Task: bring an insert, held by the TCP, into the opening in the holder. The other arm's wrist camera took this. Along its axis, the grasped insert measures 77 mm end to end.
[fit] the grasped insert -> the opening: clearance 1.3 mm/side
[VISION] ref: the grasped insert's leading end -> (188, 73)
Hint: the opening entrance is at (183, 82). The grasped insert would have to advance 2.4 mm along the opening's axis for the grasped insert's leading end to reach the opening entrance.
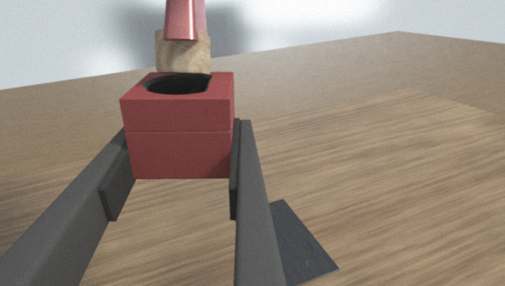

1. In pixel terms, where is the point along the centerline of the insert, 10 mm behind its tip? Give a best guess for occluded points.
(188, 36)
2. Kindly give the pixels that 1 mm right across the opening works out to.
3.6
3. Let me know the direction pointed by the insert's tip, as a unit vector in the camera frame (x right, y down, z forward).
[-0.02, 0.98, 0.18]
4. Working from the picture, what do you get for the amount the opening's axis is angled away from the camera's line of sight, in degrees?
75
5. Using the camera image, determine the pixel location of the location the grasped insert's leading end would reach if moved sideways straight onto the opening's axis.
(183, 74)
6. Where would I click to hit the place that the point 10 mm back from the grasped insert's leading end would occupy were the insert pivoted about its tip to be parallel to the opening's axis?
(185, 36)
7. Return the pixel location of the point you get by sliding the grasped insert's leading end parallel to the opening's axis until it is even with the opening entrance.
(189, 81)
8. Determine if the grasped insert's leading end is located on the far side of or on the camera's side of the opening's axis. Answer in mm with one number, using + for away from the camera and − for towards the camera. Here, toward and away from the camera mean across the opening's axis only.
1
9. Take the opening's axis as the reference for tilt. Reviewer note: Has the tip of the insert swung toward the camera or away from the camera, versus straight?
The tip has swung 15° toward the camera.
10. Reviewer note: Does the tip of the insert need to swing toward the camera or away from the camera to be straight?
The tip needs to swing 15° away from the camera.
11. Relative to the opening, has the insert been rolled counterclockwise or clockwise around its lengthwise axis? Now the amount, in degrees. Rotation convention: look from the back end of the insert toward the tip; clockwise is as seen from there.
1 degree clockwise
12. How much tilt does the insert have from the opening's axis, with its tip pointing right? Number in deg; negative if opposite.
-4
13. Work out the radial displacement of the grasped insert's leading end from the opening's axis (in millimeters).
2
